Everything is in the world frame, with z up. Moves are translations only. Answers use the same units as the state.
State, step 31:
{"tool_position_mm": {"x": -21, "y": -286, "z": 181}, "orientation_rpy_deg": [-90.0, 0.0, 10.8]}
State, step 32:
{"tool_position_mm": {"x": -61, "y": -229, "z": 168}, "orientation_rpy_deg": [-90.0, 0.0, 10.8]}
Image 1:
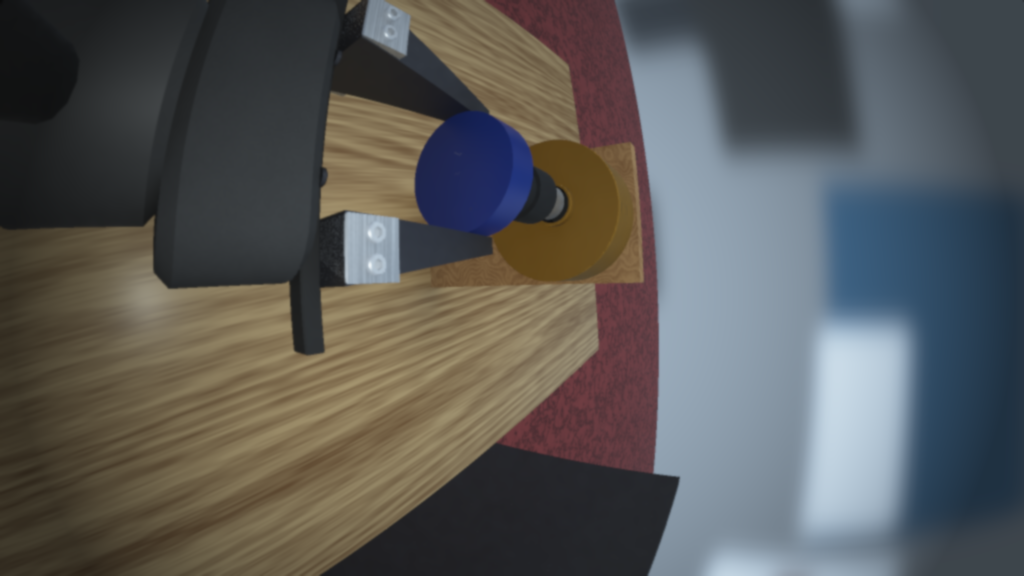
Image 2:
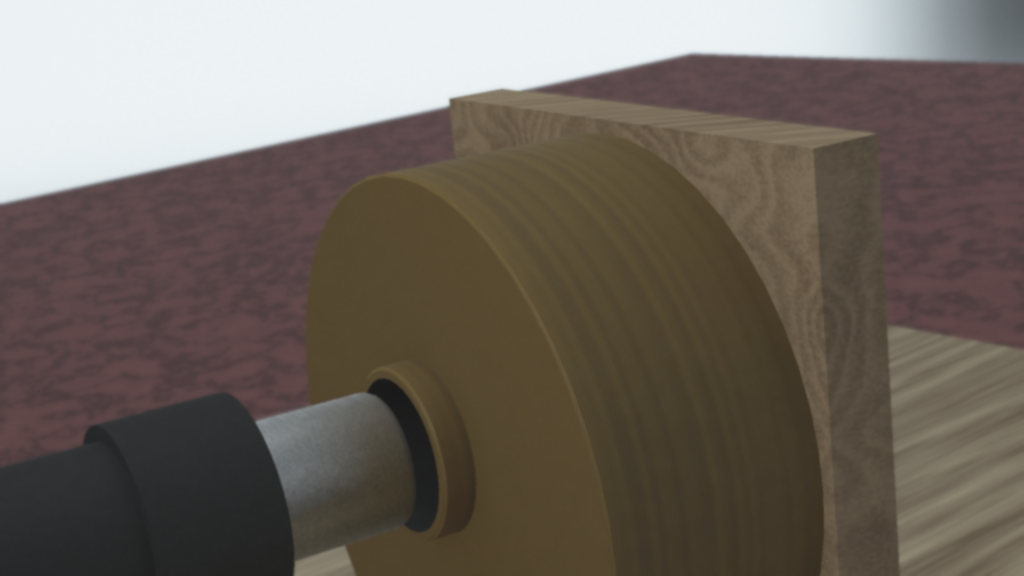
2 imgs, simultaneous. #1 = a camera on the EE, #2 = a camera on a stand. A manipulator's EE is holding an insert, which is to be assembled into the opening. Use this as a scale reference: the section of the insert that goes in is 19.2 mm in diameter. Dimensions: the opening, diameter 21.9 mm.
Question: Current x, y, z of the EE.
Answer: {"x": -61, "y": -229, "z": 168}
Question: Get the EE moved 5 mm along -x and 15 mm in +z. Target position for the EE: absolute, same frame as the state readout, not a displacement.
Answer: {"x": -66, "y": -229, "z": 183}
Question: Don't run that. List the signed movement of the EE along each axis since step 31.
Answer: {"x": -40, "y": 57, "z": -13}
